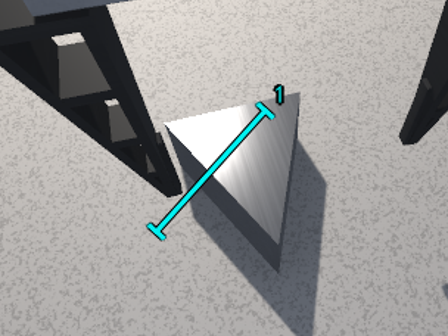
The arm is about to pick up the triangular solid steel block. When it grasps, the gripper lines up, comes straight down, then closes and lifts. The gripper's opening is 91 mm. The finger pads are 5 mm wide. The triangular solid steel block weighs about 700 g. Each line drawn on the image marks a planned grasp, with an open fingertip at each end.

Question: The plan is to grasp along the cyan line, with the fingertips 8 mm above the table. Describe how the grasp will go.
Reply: It slips out of the fingers as they lift.
